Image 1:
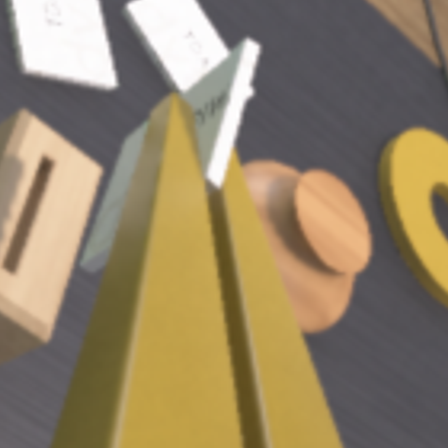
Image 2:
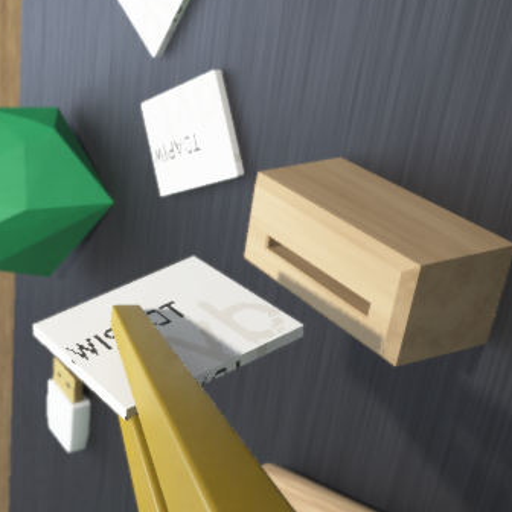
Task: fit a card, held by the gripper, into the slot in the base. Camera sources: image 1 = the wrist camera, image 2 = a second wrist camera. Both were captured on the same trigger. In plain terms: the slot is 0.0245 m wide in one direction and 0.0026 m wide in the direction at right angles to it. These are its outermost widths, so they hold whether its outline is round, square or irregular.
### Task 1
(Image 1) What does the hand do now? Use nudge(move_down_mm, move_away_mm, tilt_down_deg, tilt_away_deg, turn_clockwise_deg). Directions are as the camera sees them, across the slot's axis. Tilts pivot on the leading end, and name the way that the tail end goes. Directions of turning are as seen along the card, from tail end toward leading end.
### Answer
nudge(-5.3, 2.9, 4, 10, 0)
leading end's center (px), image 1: [109, 204]
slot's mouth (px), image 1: [30, 211]
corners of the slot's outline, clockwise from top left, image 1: [44, 152], [55, 161], [15, 275], [2, 266]
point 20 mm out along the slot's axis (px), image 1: [110, 161]
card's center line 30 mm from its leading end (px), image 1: [225, 115]
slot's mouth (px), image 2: [313, 274]
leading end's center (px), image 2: [245, 293]
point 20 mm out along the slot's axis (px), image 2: [212, 295]
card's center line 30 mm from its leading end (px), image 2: [87, 364]
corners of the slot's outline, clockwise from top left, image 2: [267, 236], [368, 303], [365, 317], [265, 248]
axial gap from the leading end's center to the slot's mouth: 18.0 mm
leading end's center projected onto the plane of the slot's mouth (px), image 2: [338, 273]
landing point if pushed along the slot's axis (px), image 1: [36, 246]
